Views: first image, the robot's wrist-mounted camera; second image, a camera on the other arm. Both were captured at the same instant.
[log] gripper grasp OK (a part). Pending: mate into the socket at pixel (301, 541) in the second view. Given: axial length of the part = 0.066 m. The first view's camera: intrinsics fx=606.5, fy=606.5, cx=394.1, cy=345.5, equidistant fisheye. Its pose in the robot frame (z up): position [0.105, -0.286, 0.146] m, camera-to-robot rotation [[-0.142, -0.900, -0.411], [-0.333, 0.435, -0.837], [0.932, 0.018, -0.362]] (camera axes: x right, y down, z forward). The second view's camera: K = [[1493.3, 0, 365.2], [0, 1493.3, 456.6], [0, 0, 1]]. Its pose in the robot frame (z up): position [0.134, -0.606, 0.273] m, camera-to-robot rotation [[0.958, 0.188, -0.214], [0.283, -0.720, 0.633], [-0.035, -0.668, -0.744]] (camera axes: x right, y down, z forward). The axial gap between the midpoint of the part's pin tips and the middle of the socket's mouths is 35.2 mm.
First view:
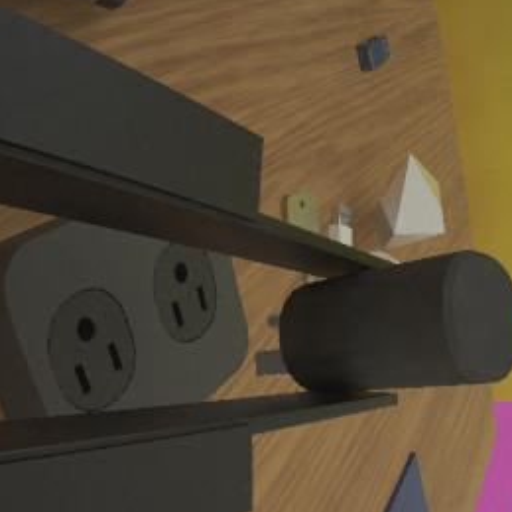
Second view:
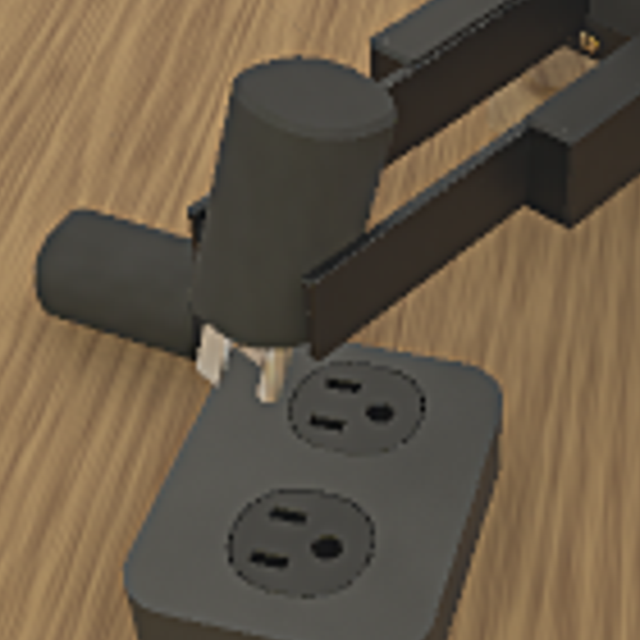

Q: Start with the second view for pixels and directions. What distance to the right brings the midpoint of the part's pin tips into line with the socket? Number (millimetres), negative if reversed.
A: +7.1
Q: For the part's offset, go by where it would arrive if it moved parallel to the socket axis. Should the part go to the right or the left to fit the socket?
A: It should go to the right.
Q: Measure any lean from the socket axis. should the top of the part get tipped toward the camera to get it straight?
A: yes
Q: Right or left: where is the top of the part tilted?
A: right
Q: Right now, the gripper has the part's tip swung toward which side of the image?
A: Left
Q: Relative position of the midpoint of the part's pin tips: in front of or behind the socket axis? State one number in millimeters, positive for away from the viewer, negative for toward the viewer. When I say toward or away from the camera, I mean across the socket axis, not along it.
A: +14.8
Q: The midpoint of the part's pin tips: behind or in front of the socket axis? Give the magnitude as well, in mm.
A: Behind, 14.8 mm
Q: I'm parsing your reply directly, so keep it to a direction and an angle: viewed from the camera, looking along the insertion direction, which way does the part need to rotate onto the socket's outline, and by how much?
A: counterclockwise 27°
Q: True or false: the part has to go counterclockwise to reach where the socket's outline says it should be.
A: True.
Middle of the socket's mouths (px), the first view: (186, 290)
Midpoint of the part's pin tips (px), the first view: (274, 344)
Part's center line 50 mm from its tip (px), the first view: (427, 324)
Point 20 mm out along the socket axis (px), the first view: (239, 288)
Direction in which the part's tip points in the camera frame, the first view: [-0.78, 0.09, 0.61]
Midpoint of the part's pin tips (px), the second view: (248, 381)
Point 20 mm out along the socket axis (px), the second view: (294, 480)
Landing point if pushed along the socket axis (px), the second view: (262, 493)
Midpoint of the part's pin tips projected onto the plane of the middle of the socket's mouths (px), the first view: (176, 342)
